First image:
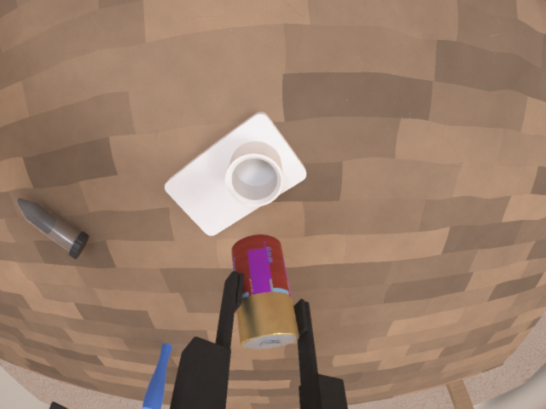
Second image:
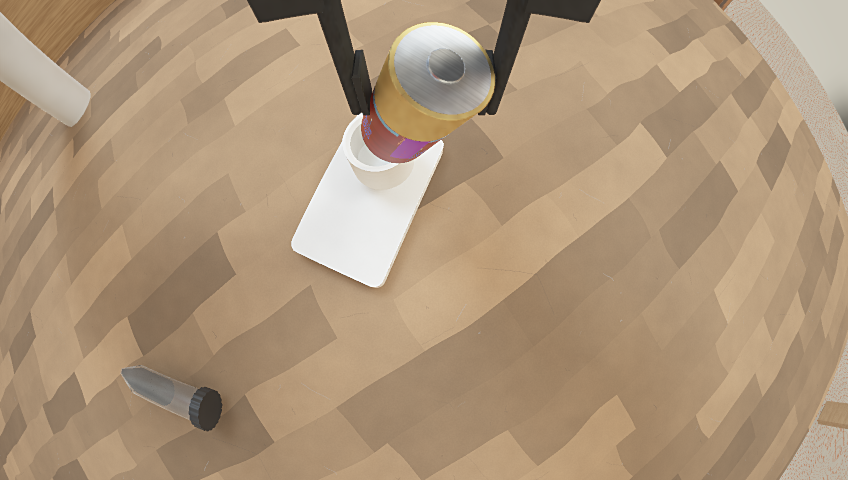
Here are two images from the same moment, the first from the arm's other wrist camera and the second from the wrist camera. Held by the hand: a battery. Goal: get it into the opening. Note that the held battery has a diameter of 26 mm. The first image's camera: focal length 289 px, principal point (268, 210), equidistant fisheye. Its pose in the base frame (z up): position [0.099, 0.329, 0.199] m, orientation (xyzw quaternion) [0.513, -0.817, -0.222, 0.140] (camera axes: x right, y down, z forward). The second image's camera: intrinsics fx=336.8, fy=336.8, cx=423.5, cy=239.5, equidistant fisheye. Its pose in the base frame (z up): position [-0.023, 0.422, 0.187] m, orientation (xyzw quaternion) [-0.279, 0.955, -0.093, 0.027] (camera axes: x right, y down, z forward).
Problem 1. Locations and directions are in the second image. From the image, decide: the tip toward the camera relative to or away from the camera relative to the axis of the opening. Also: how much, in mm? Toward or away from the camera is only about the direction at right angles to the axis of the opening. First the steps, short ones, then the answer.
The second image: tip at (396, 128), opening at (377, 138)
The first image: tip at (256, 248), opening at (254, 181)
Let g be the gap along the axis, d the offset away from the second image's camera, and s the offset to the right in the second image
s ≈ 8.7 mm
In the second image it looks 1.7 mm out along the axis: 0.49 g + 0.87 d - 0.05 s = 1.7
In the first image it looks 34.3 mm out along the axis: 0.42 g - 0.89 d + 0.19 s = 34.3
Solving: g = 37.8 mm, d = -18.8 mm
Answer: 18.8 mm toward

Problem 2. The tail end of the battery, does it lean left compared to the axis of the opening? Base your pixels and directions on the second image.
no

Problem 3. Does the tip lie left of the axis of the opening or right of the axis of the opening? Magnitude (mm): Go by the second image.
8.7 mm right

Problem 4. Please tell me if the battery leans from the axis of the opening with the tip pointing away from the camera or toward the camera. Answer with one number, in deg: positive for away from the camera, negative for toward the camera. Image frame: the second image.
16
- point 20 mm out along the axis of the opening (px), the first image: (252, 197)
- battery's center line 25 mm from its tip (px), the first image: (262, 292)
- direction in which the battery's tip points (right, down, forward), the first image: [-0.14, -0.76, 0.64]
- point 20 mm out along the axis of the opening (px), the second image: (371, 117)
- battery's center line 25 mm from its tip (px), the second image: (415, 104)
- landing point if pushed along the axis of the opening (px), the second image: (402, 169)
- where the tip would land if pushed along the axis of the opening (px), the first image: (258, 211)

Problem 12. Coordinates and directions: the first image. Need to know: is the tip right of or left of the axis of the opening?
right

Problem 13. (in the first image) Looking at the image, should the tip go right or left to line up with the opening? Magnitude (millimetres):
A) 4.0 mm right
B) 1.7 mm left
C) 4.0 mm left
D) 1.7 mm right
C
